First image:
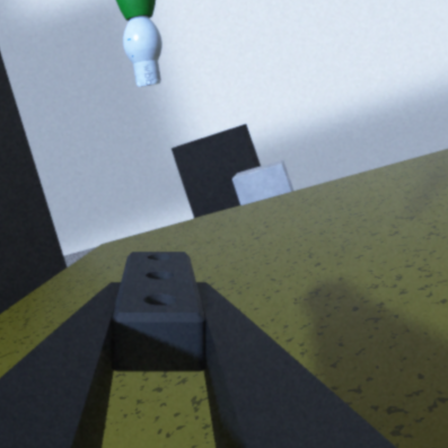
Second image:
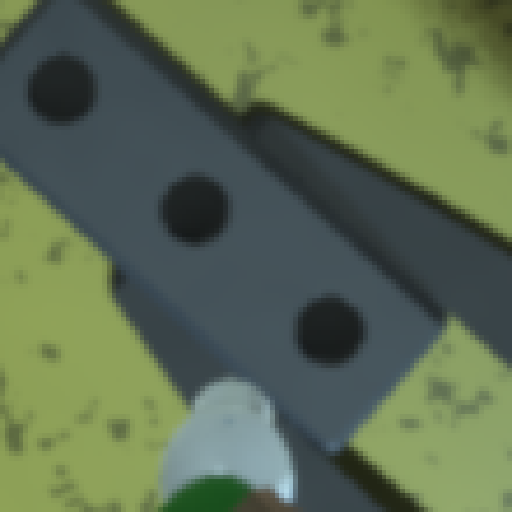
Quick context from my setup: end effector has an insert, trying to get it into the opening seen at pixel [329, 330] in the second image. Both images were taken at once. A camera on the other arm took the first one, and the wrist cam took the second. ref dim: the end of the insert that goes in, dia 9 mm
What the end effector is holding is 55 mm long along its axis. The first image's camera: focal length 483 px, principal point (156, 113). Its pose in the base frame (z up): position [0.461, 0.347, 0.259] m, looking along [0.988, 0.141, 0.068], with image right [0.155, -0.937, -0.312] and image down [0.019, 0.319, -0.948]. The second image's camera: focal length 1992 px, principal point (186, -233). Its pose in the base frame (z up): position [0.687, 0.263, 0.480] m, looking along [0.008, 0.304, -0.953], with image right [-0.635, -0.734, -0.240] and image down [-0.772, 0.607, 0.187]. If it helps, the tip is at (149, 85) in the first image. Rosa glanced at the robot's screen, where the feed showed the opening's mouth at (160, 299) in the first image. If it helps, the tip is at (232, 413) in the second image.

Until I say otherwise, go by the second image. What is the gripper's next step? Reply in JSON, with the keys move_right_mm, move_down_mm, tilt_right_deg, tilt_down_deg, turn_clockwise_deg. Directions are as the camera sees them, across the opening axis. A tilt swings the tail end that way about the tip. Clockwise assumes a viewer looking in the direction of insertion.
{"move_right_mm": 14.9, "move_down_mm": 8.3, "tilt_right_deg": 3, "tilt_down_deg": -8, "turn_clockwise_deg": 0}
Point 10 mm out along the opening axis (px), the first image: (160, 267)
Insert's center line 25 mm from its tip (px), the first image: (138, 15)
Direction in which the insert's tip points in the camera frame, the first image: [0.15, 0.99, 0.01]
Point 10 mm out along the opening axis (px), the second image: (334, 348)
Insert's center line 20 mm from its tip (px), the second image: (223, 500)
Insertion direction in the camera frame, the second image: [0.01, 0.03, 1.00]
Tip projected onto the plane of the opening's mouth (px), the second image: (227, 273)
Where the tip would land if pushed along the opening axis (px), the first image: (149, 283)
